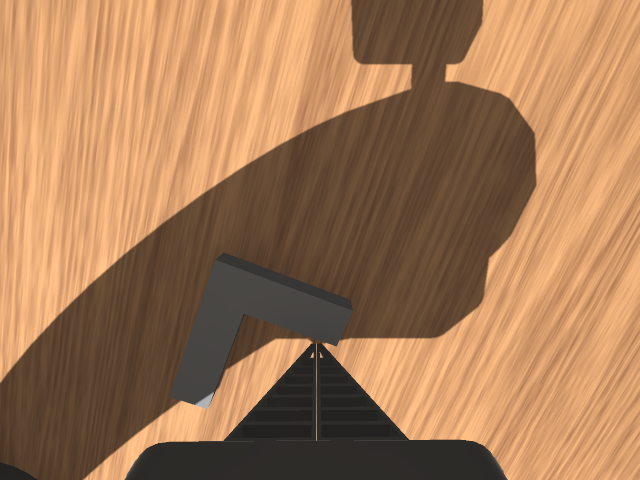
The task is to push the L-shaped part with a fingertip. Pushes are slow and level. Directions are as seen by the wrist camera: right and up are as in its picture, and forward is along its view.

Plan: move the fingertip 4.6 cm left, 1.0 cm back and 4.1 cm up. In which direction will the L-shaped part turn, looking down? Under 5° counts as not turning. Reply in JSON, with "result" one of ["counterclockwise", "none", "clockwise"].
{"result": "counterclockwise"}
